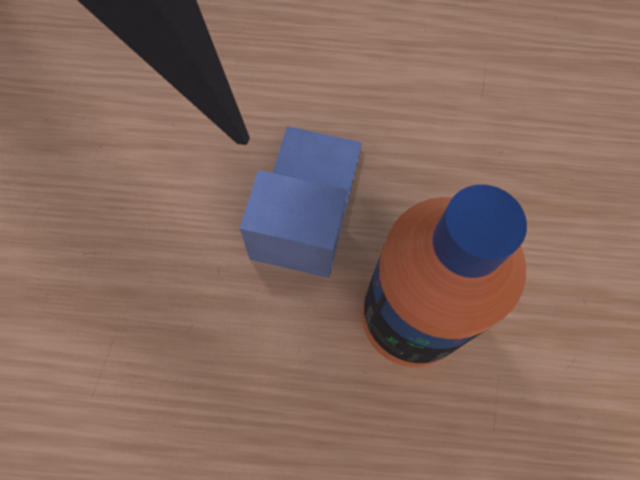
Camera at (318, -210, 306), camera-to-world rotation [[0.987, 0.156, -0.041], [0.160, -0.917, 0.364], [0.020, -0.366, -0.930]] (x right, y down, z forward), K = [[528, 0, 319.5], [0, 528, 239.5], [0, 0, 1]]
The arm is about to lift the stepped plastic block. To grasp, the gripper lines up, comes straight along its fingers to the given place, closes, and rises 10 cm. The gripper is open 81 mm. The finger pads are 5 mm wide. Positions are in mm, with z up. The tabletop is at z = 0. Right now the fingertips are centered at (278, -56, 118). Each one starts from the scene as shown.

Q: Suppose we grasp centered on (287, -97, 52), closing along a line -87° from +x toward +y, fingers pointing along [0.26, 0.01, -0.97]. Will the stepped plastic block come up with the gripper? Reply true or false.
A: false

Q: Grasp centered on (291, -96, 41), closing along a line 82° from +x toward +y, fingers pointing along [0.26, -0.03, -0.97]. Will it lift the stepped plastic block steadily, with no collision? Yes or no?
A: Yes

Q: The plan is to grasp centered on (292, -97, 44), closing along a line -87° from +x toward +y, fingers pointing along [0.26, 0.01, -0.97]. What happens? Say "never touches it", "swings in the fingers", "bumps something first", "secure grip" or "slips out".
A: secure grip

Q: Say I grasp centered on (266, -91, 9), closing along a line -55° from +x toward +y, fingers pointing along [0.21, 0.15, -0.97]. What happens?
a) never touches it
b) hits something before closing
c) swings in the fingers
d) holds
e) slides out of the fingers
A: e

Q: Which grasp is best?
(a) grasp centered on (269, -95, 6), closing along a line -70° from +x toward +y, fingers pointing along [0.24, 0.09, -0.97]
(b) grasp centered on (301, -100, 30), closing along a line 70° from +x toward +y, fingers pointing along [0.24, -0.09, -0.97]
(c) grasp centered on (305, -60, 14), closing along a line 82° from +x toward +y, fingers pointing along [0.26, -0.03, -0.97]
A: (b)

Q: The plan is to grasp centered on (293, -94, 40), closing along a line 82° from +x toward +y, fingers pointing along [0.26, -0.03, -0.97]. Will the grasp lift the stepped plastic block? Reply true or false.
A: true

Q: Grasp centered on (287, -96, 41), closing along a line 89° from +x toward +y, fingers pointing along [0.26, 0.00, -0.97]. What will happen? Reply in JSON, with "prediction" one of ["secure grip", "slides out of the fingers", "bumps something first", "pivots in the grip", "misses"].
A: {"prediction": "secure grip"}
